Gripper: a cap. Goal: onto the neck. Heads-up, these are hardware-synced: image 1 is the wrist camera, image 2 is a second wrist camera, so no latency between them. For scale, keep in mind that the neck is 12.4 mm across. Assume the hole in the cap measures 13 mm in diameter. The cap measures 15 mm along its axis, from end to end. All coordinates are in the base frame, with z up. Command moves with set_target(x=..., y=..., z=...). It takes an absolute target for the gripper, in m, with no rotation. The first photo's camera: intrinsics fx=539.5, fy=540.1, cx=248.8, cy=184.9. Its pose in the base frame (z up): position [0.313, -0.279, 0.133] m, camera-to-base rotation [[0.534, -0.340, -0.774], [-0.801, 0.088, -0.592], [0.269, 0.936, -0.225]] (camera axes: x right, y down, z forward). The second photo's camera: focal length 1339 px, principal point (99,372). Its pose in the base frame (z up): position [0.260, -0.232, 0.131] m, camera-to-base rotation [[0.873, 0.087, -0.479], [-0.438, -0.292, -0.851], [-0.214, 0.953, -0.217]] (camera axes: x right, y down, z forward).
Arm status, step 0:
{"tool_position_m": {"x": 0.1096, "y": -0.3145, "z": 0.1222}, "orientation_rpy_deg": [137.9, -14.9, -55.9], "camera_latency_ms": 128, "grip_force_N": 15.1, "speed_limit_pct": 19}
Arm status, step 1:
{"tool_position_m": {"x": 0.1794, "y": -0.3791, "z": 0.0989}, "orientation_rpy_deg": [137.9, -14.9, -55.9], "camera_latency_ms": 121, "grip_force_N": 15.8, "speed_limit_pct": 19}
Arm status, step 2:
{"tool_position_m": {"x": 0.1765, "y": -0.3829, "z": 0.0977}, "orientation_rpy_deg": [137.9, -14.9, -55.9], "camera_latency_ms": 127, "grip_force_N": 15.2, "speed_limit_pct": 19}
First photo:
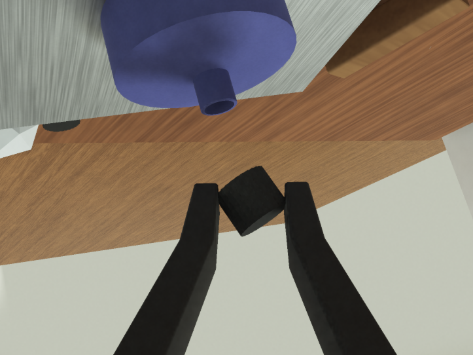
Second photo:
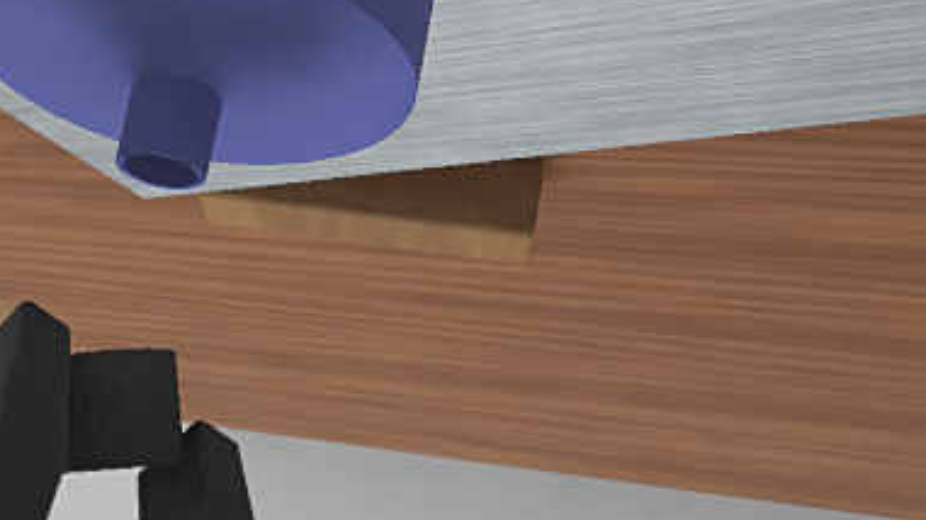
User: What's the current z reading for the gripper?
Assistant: 0.0977
